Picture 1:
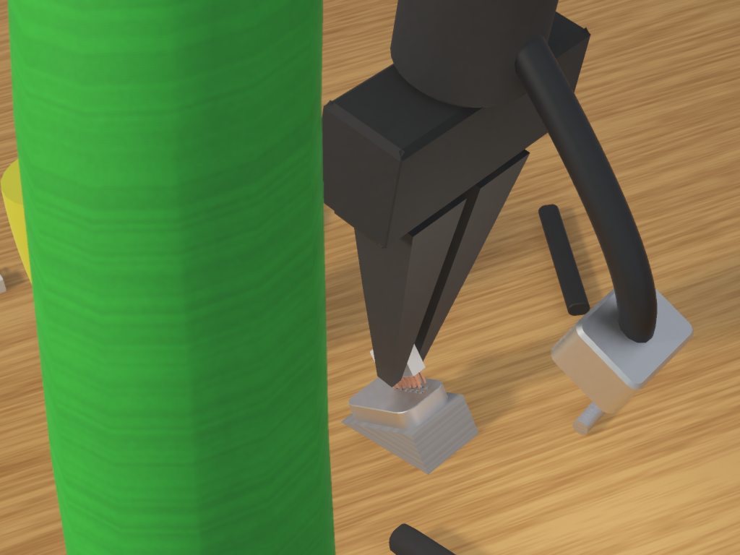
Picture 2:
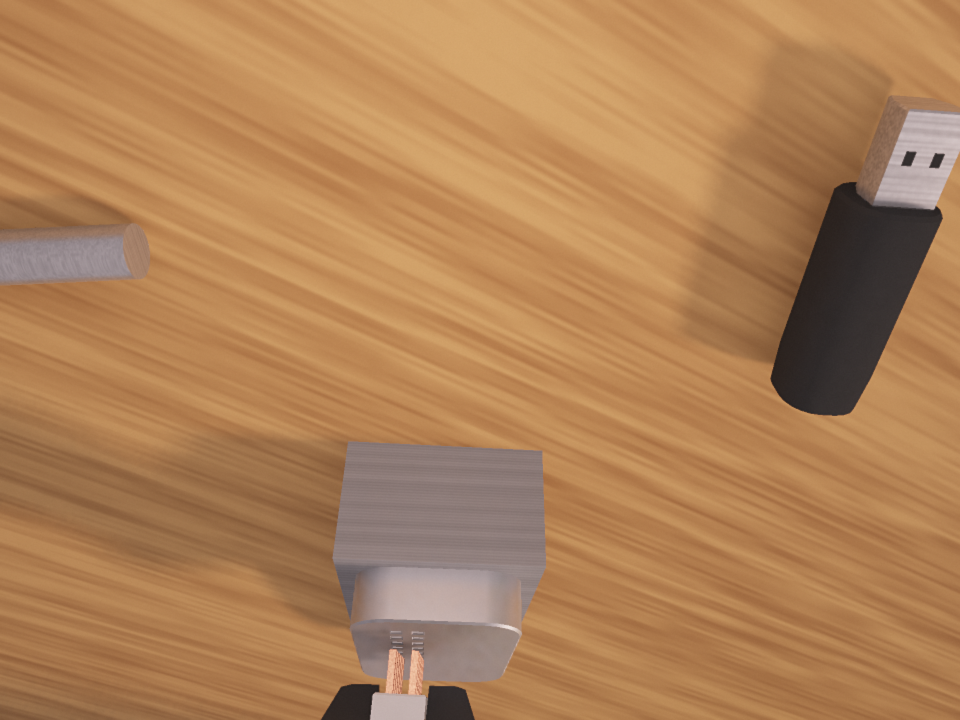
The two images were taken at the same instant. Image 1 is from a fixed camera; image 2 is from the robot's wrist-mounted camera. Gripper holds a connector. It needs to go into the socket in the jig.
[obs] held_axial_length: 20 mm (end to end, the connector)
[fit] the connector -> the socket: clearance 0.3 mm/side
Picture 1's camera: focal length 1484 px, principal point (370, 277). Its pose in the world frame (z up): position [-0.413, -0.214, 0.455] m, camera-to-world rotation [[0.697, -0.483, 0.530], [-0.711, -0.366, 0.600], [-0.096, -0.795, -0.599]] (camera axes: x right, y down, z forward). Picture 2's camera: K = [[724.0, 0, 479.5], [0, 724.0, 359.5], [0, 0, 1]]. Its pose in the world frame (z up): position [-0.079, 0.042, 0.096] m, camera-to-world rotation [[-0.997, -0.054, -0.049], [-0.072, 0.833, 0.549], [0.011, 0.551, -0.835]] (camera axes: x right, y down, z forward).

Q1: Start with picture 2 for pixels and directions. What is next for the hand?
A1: Swing the connector's tail end 8 deg toward the viewer, pivoting on its leading end. Roll it 2 deg clockwise, as seen from its tail end. Then guide it straight in.
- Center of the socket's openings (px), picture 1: (411, 388)
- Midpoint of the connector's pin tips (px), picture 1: (410, 385)
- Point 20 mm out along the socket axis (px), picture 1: (395, 349)
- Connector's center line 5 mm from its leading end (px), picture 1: (405, 376)
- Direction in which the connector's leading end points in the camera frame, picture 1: [0.42, 0.88, 0.21]
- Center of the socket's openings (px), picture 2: (407, 646)
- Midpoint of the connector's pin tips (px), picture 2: (408, 655)
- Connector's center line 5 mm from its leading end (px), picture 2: (405, 687)
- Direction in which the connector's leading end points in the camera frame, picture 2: [0.05, -0.89, 0.45]
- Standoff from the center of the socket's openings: 1.5 mm
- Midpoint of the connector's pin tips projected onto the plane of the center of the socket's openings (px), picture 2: (408, 645)
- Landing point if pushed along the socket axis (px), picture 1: (411, 388)
